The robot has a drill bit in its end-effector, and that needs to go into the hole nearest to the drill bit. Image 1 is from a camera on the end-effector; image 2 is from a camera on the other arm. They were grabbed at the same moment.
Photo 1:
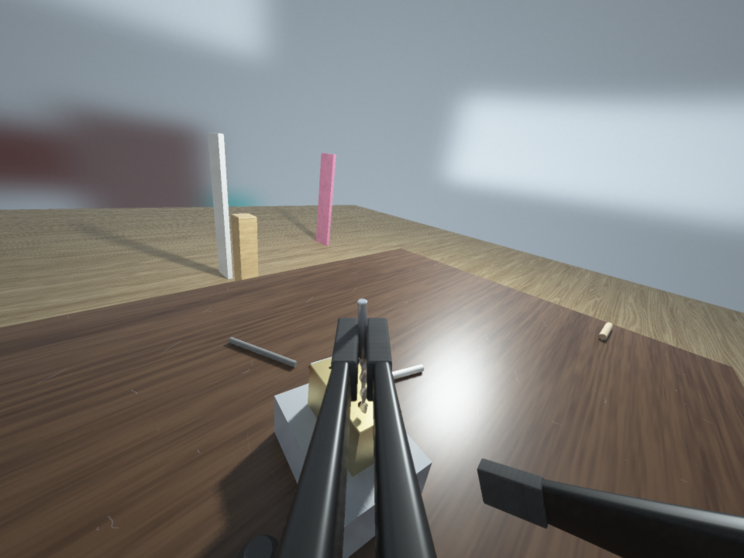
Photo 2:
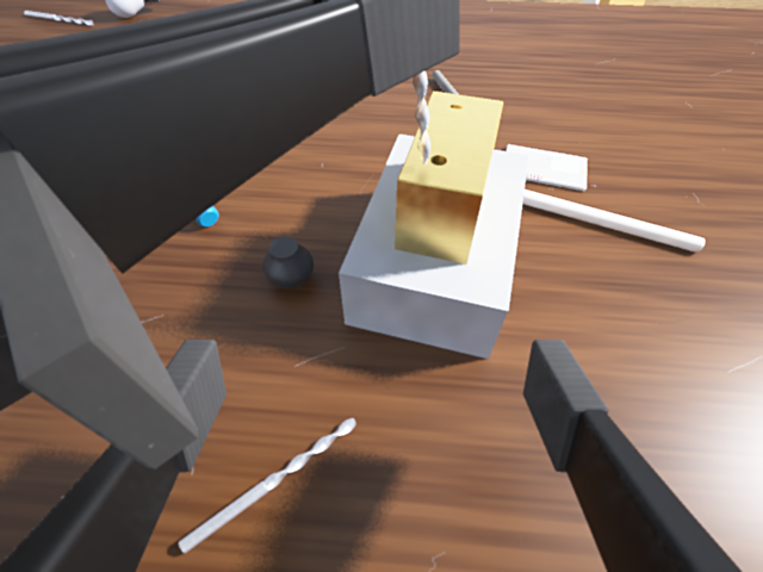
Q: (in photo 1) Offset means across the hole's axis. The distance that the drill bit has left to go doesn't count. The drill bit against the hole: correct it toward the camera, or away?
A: away
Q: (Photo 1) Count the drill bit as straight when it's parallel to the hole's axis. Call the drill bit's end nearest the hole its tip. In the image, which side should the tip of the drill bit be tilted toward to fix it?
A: Left
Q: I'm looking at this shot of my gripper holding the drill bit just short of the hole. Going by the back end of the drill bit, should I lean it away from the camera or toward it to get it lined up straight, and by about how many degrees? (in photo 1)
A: Away from the camera, 4°
